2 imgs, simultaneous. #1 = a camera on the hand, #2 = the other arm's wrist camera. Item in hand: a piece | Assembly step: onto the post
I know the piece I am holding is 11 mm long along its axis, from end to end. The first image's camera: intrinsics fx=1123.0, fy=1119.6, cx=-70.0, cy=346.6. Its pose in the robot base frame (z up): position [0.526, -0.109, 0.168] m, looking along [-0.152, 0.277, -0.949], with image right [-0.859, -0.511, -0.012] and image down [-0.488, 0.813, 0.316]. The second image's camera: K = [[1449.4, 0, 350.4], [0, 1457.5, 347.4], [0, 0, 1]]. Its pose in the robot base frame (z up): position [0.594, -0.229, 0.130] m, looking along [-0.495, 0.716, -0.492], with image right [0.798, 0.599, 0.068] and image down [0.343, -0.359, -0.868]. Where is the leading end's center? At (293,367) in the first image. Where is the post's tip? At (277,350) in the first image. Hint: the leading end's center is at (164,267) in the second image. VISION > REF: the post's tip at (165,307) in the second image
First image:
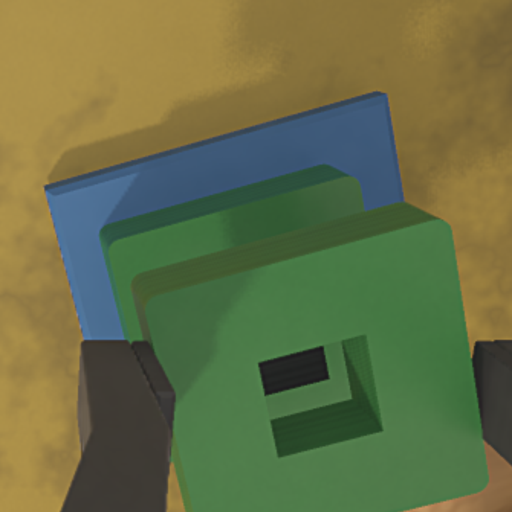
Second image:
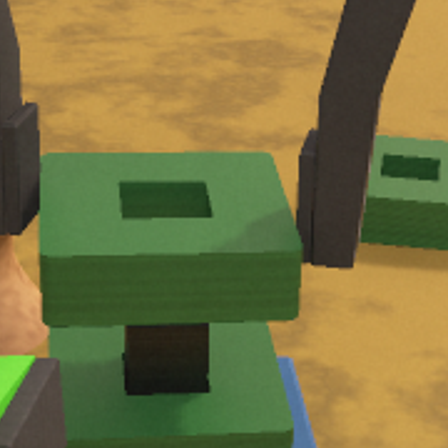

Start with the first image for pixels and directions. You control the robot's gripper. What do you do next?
It's lined up and straight, so slide it straight on.
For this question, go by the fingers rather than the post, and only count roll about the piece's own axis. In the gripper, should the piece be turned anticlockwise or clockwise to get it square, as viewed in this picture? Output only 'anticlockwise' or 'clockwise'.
clockwise
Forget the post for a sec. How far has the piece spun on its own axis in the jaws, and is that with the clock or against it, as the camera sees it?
16 degrees against the clock
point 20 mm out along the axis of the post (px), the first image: (326,406)
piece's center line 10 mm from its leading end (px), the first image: (319,395)
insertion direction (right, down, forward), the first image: [0.01, -0.32, 0.95]
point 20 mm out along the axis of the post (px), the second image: (166,181)
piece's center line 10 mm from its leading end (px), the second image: (164,203)
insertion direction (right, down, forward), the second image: [-0.07, 0.87, 0.49]
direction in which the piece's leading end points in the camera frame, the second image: [-0.06, 0.87, 0.49]
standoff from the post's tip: 6.7 mm
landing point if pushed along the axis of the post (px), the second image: (164,307)
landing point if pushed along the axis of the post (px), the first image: (278,350)
